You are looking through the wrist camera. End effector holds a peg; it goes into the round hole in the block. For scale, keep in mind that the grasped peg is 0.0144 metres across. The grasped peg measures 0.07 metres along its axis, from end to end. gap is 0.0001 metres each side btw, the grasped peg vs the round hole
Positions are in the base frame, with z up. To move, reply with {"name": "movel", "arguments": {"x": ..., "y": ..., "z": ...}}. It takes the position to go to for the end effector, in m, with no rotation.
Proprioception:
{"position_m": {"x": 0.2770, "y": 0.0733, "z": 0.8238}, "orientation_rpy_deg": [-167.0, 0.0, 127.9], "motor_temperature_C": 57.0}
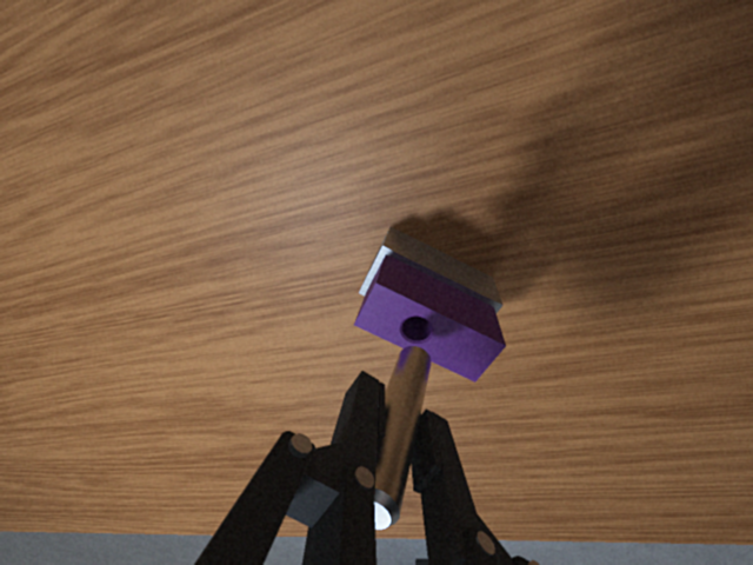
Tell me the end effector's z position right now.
0.8238 m
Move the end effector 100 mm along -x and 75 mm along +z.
{"name": "movel", "arguments": {"x": 0.1770, "y": 0.0733, "z": 0.8988}}
